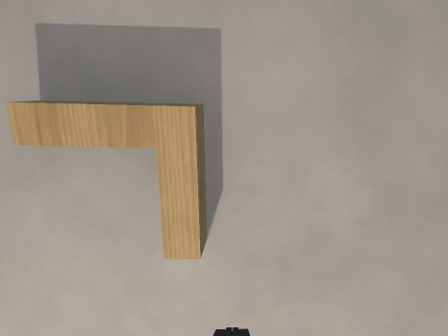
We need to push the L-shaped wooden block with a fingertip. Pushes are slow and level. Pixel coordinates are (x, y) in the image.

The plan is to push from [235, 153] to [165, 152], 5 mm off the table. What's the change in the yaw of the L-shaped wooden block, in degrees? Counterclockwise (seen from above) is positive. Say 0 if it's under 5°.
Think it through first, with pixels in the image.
In the image, it goes mostly left.
The center of mass is at [143, 154]. Projected to the push's height, it's at [149, 151].
The push's line passes through the center of mass.
Pushing left, through the center of mass, slides it with almost no turn.
Answer: 0
